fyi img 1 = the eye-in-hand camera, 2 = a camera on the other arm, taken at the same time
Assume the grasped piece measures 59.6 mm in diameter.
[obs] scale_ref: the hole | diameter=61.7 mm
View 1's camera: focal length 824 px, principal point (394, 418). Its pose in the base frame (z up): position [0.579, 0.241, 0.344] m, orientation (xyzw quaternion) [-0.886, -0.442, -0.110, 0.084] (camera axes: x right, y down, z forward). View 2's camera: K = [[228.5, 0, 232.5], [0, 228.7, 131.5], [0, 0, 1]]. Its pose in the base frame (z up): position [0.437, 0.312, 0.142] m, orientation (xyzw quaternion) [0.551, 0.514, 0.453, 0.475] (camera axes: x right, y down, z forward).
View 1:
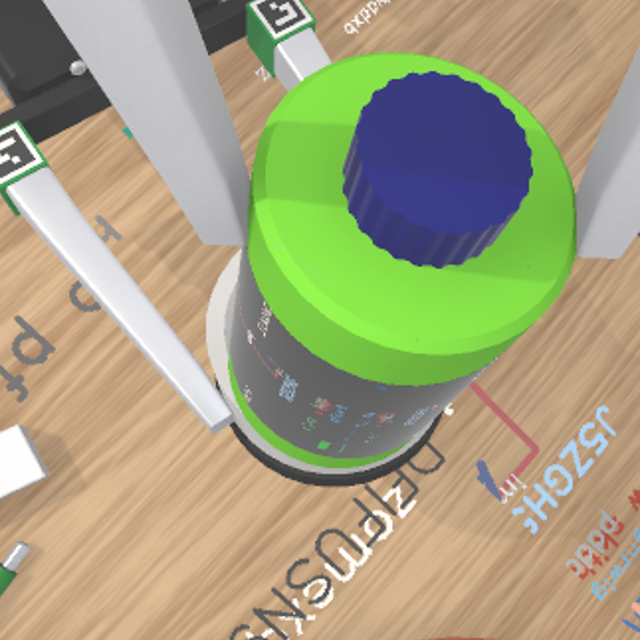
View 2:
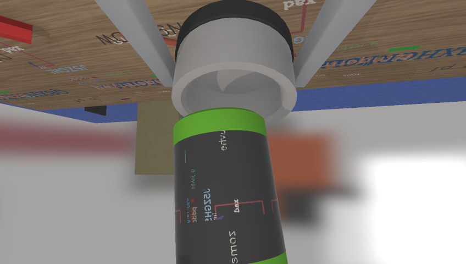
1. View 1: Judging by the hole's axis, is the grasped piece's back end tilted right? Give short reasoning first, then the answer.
Leading end at (335, 367)
50 mm back along its center line: (371, 295)
If it were straight, that would be at (337, 288)
The difference has a component of 34.6 px right
At about 4.45 px/mm, that's 34.6 / 4.45 = 7.8 mm
Its back end leans asin(7.8 / 50) = 9° that way, so its leading end points left
Answer: yes
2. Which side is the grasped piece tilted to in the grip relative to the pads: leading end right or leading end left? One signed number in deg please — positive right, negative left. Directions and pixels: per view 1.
-14
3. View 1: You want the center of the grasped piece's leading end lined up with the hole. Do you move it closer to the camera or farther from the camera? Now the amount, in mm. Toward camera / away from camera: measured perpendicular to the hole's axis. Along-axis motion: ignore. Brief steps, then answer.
View 1: leading end at (335, 367), hole at (336, 326)
View 2: leading end at (219, 125), hole at (234, 104)
Let g be the gap along the axis, d the offset away from view 1's camera, and s the offset to the right in view 1
s ≈ 0.1 mm
In view 1 it looks -11.5 mm out along the axis: 0.4 g + 0.92 d = -11.5
In view 2 it looks 13.8 mm out along the axis: 0.85 g - 0.43 d + 0.32 s = 13.8
Solving: g = 8.1 mm, d = -16.0 mm
Answer: farther, 16.0 mm
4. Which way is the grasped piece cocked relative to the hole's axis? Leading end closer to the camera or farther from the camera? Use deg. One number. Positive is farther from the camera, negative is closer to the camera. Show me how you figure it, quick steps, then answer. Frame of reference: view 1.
Leading end at (335, 367)
50 mm back along its center line: (371, 295)
If it were straight, that would be at (337, 288)
The difference has a component of 4.2 px closer to the camera
At about 4.03 px/mm, that's 4.2 / 4.03 = 1.0 mm
Its back end leans asin(1.0 / 50) = 1° that way, so its leading end points farther from the camera
Answer: 1
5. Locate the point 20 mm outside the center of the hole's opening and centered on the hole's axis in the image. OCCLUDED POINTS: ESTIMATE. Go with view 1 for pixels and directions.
(336, 297)
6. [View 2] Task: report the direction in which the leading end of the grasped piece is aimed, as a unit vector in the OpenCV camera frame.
[-0.10, -0.94, 0.33]
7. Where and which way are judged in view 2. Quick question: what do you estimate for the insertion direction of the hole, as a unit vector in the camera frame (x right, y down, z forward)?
[0.01, -0.90, 0.43]
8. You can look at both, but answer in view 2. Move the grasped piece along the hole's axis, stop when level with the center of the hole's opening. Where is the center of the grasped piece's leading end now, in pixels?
(219, 114)
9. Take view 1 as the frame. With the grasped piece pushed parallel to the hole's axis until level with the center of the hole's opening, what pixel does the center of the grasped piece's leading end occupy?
(334, 376)
